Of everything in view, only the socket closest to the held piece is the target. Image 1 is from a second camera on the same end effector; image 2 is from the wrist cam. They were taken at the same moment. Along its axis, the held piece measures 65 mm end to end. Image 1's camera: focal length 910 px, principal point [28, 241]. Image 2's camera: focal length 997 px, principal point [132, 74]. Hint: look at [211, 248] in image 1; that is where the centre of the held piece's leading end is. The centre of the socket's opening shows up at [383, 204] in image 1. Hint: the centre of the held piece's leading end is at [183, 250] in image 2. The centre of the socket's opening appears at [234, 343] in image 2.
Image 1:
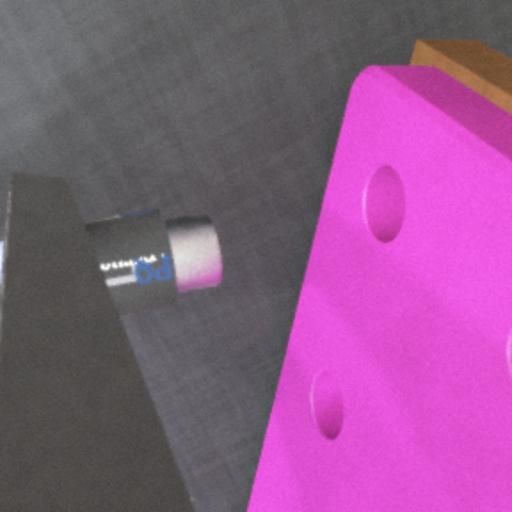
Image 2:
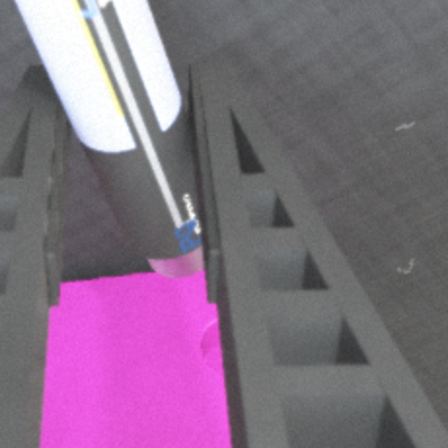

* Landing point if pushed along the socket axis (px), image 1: [370, 246]
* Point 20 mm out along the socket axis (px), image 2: [232, 269]

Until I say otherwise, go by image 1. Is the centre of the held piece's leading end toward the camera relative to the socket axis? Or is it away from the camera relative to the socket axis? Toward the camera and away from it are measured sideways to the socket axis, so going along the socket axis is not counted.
Away
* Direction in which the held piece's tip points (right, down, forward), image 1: [0.98, -0.18, 0.02]
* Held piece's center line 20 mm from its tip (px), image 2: [147, 161]

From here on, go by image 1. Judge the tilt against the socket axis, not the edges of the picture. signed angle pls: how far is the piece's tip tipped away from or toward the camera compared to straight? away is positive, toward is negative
-7.0°

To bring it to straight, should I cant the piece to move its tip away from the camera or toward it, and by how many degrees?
Tip away from the camera, 7.0°
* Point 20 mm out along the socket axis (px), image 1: [257, 205]
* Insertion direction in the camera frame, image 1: [0.99, -0.02, 0.15]
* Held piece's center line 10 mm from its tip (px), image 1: [147, 260]

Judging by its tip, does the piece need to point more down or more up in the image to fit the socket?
down

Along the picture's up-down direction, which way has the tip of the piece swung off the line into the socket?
Upward
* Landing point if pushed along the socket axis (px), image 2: [191, 347]
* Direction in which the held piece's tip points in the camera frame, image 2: [0.29, 0.74, 0.61]

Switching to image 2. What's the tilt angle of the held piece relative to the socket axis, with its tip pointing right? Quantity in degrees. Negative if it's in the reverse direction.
11.7

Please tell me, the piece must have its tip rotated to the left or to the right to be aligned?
To the left.
